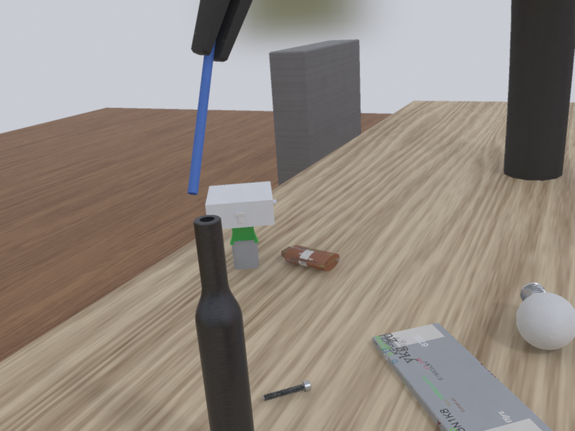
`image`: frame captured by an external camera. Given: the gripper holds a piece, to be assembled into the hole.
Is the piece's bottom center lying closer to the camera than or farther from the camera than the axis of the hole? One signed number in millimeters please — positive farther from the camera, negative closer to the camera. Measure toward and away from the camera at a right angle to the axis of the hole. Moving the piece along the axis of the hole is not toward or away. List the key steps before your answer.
Bottom at (192, 193), hole at (207, 219)
Gap along the axis ≈ 10.6 mm
Pushed straight in, it lands at (195, 216)
Its miss has a component of 3.7 px farther from the camera
Scale that way ≈ 0.78 px/mm
Offset = 3.7 / 0.78 = 4.7 mm
=> 4.7
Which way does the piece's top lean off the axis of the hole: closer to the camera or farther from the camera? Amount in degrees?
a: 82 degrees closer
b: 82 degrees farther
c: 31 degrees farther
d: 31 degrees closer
c
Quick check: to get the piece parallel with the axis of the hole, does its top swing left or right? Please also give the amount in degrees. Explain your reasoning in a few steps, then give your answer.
Bottom at (192, 193)
50 mm back along its center line: (205, 84)
If it were straight, that would be at (177, 73)
The difference has a component of 27.2 px right
At about 2.41 px/mm, that's 27.2 / 2.41 = 11.3 mm
Its top leans asin(11.3 / 50) = 13° that way, so its bottom points left
=> left, 13 degrees
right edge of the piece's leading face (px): (197, 194)
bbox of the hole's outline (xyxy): [199, 216, 214, 221]
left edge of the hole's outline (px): (199, 220)
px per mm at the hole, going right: 2.4
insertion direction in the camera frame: [0.06, 0.94, 0.34]
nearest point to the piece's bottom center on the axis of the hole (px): (204, 195)
